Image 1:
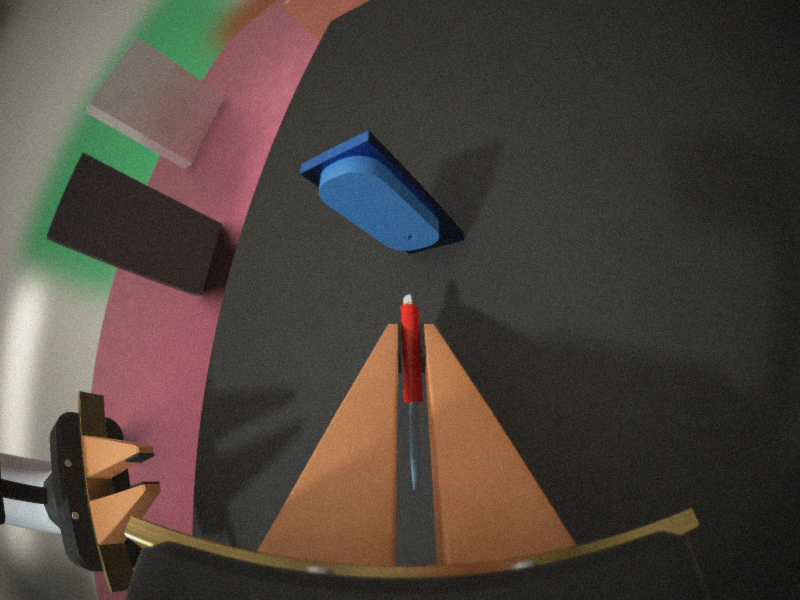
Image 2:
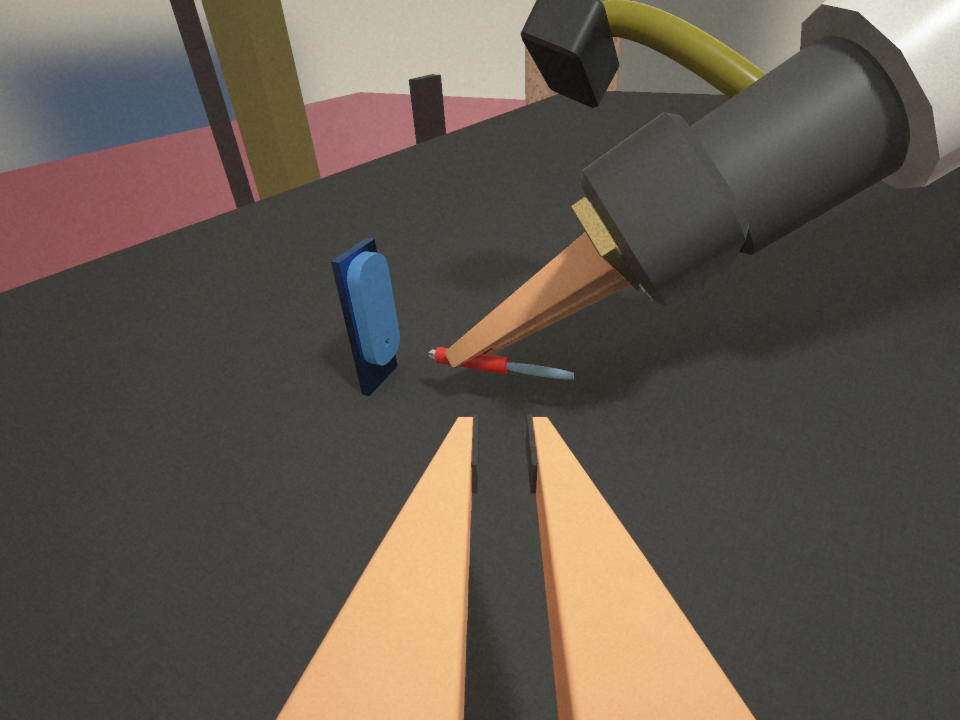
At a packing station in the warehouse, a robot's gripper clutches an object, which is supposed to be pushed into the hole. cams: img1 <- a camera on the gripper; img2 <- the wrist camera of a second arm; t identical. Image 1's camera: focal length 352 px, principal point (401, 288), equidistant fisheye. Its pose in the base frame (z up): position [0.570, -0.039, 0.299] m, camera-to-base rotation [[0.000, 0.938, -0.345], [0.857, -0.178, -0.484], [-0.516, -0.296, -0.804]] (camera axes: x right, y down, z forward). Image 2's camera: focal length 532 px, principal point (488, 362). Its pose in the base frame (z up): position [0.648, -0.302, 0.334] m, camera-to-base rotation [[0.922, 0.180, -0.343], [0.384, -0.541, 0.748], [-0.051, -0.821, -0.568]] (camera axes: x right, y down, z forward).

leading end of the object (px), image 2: (429, 353)
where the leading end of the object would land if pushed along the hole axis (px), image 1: (408, 239)
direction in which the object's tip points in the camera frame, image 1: [-0.03, -0.93, 0.38]
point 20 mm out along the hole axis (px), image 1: (410, 281)

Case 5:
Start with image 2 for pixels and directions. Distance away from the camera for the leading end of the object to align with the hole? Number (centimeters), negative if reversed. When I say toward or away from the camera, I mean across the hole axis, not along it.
0.06

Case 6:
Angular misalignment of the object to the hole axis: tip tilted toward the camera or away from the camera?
toward

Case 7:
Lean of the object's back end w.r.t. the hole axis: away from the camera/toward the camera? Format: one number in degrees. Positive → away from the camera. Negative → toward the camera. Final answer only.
2
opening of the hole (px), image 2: (387, 342)
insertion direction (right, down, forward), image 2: [-0.92, -0.18, 0.34]
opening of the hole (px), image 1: (410, 237)
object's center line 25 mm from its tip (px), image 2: (474, 360)
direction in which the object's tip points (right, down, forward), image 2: [-0.94, -0.15, 0.32]

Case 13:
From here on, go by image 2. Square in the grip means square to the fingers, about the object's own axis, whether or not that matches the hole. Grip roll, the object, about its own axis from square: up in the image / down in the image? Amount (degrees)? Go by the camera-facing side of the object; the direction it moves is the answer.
Can't tell exactly from this view: somewhere between 17° down and 53° down. A closer look or another angle would help.
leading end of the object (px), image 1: (409, 295)

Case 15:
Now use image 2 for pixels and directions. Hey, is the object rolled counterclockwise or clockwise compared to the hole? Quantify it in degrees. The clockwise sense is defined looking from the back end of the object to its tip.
Hard to tell from this view: probably between 18° clockwise and 18° counterclockwise. I'd look again from closer, or from another side.
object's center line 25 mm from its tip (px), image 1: (411, 356)
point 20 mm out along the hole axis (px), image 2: (420, 349)

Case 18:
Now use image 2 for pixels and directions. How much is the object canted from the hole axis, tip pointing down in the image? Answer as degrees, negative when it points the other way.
2
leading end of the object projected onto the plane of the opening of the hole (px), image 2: (386, 345)

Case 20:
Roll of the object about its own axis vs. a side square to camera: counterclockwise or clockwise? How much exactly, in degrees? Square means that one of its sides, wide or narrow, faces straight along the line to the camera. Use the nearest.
Hard to tell from this view: probably between 23° counterclockwise and 90° counterclockwise. A closer look or another angle would help.

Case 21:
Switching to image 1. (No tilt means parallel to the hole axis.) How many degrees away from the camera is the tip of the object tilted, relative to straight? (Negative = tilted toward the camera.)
2°

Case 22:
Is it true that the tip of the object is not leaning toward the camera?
Yes
